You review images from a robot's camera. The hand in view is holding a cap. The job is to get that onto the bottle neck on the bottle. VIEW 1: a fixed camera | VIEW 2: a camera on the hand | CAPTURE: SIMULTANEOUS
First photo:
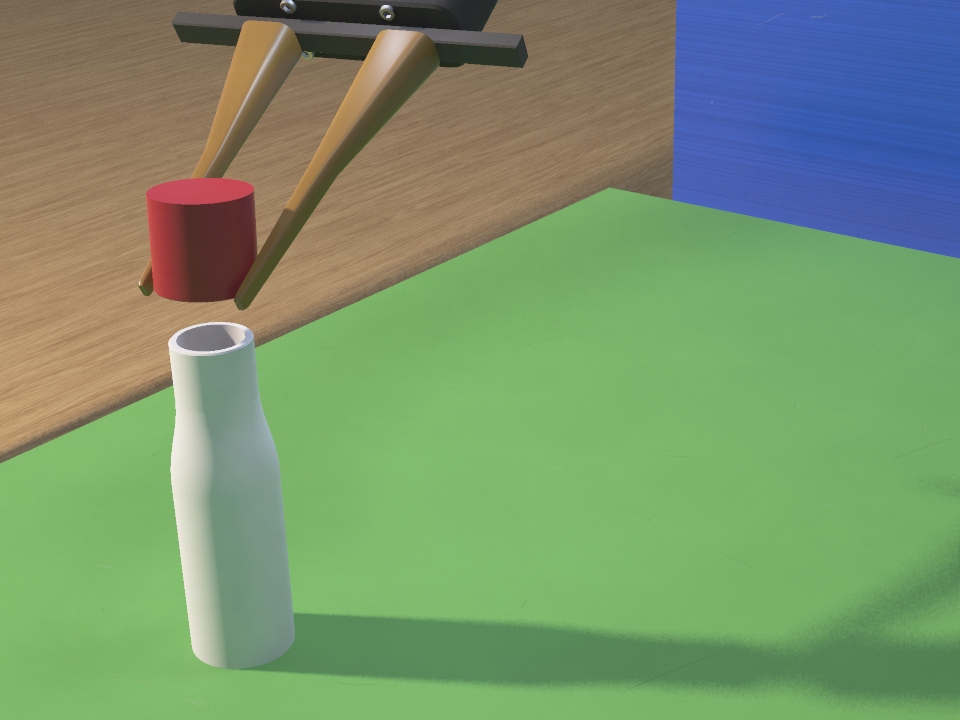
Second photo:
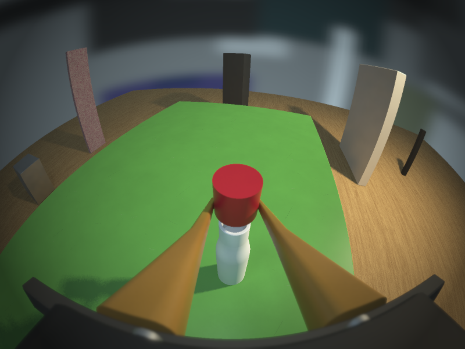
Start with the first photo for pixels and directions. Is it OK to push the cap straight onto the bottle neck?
No. Swing the cap's rear end 2 degrees left and 3 degrees towards the camera, pivoting on its leading end. Shift the cap 1 mm towards the camera. Then guide it straight on.
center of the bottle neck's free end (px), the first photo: (211, 337)
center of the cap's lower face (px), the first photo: (206, 286)
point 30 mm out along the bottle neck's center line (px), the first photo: (199, 234)
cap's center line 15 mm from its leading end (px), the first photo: (203, 233)
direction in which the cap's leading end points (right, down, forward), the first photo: [0.00, 0.94, 0.35]
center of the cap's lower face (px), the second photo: (235, 209)
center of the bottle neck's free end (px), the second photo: (234, 221)
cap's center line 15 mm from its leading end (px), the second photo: (236, 193)
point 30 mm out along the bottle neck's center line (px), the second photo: (236, 191)
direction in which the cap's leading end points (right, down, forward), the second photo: [-0.03, 0.75, 0.66]
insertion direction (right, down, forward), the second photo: [-0.03, 0.80, 0.61]
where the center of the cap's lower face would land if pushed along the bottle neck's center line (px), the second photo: (234, 222)
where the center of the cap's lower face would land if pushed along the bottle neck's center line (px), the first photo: (212, 336)
